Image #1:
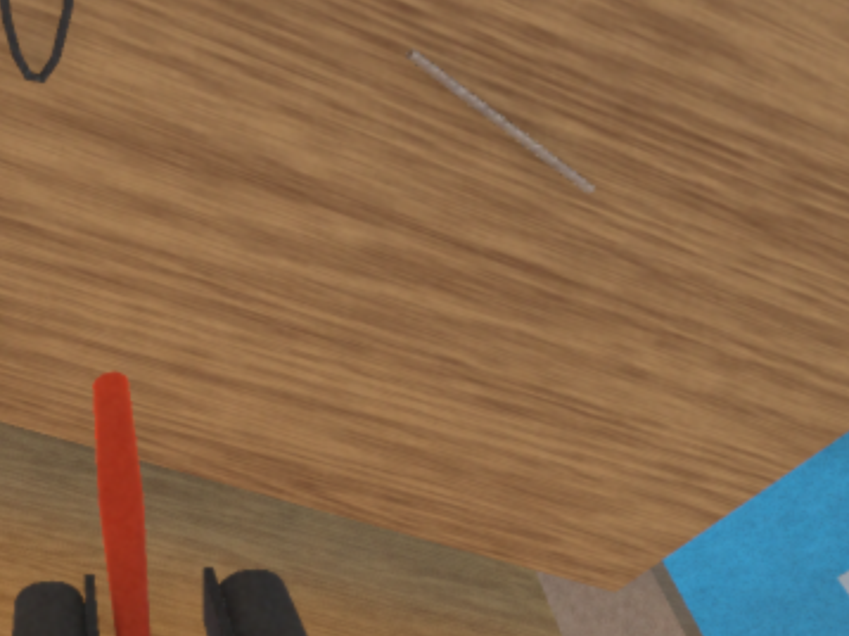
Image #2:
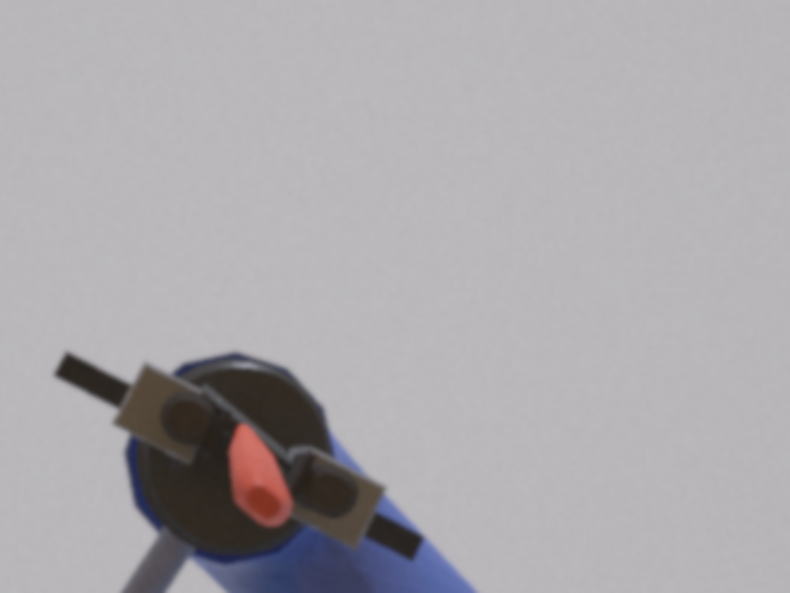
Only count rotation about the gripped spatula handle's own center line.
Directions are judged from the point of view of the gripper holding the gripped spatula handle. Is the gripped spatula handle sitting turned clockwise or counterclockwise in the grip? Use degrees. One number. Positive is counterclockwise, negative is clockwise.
12
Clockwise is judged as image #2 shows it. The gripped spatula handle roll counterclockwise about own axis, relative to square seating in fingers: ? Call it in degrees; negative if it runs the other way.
-12
